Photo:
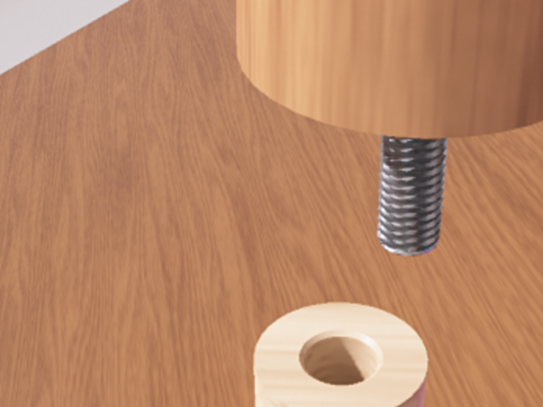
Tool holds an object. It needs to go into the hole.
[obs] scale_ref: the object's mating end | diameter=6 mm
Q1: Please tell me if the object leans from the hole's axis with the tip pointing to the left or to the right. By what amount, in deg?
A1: Right, 1°
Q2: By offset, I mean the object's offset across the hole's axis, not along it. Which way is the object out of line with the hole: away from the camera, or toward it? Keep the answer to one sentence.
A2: It is out of line away from the camera.
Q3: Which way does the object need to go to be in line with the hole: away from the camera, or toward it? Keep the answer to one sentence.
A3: It needs to go toward the camera.
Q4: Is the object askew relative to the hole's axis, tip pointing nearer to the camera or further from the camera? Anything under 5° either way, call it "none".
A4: none
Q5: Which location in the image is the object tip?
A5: (408, 239)
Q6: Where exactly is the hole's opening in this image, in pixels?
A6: (340, 356)
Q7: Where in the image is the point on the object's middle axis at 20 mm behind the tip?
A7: (419, 43)
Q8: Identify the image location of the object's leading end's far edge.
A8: (408, 221)
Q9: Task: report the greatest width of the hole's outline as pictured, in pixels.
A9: 74 px
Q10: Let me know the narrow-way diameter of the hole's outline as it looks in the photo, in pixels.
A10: 49 px
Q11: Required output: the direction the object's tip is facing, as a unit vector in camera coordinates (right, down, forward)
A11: [-0.01, 0.78, 0.63]
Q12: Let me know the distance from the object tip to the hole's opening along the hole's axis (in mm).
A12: 6.9 mm
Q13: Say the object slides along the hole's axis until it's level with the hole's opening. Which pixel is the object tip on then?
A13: (404, 296)
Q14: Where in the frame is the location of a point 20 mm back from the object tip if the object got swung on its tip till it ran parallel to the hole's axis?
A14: (423, 40)
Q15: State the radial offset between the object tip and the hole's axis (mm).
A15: 11.0 mm
